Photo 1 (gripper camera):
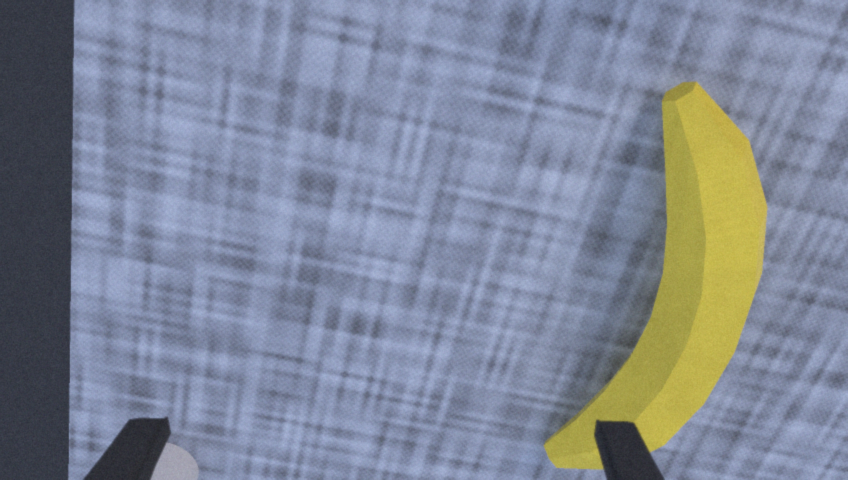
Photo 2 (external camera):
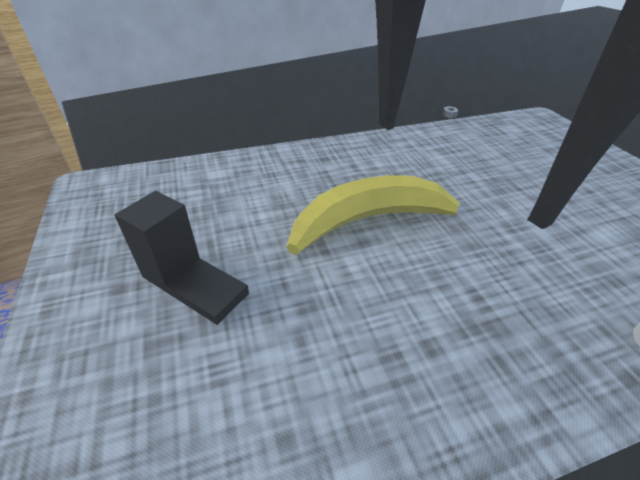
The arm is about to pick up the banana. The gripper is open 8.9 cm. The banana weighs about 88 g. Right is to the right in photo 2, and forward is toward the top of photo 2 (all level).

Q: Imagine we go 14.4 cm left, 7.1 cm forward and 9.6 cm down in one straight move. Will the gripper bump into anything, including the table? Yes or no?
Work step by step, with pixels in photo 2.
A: Path of the gripper's tip: (449, 167) to (213, 221)
Height above the table: 11.4 cm to 1.8 cm
Nothing is in the way.
Answer: No
